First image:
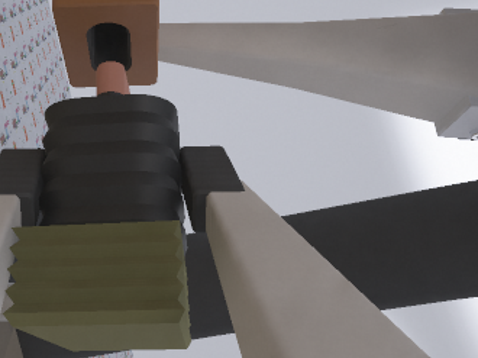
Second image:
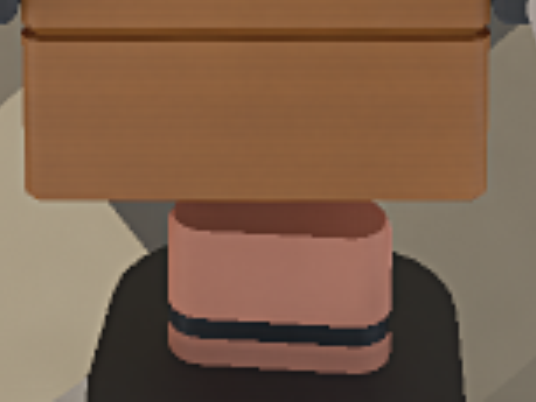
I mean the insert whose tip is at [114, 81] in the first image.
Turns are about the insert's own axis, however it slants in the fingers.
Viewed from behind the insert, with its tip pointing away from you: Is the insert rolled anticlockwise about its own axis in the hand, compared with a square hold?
Yes
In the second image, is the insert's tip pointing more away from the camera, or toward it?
Toward
